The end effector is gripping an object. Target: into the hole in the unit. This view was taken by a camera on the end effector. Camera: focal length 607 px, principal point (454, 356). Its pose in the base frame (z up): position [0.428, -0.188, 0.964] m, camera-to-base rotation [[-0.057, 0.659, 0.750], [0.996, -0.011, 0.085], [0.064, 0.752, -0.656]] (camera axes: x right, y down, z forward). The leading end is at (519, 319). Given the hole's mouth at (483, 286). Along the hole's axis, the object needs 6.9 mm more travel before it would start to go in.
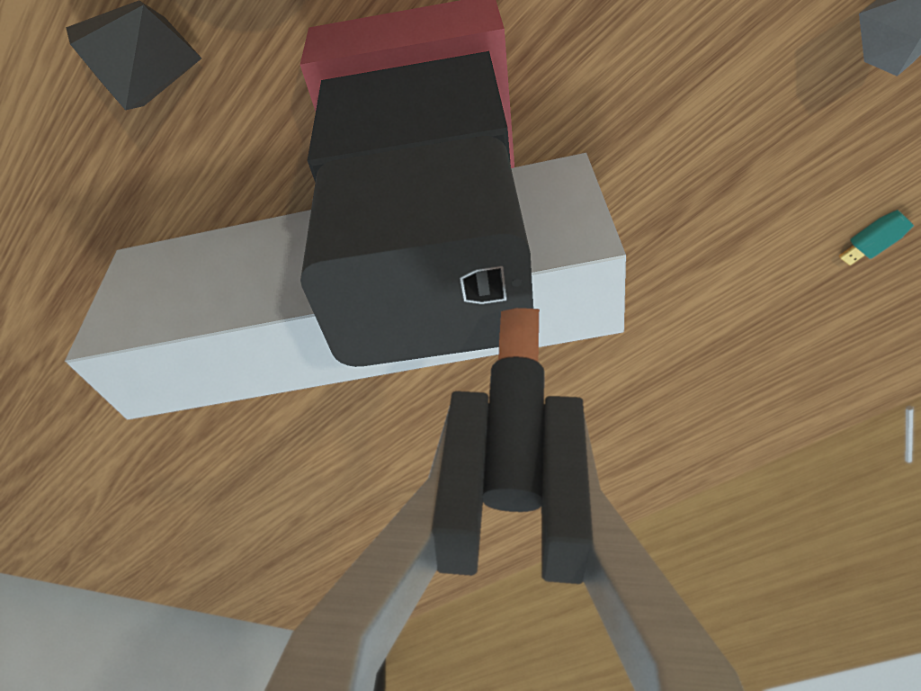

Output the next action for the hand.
Swing the object's back end 10° right and 9° closer to the camera, pivoting on its leading end. Turn it 5° counterclockwise, as seen from its back end. Move the object 6 mm left and 4 mm closer to the camera. Then slide it straight in.
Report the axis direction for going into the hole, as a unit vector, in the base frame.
[0.00, 0.00, -1.00]
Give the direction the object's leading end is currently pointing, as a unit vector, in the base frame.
[-0.19, 0.14, -0.97]
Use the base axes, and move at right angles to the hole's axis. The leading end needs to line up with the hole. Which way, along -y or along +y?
-y
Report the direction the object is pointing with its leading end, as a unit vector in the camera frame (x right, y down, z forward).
[0.09, -0.86, 0.51]
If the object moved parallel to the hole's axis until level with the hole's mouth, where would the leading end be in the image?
(515, 295)
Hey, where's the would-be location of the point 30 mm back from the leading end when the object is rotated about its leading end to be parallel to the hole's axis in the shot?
(544, 448)
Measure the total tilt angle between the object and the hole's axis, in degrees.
14°
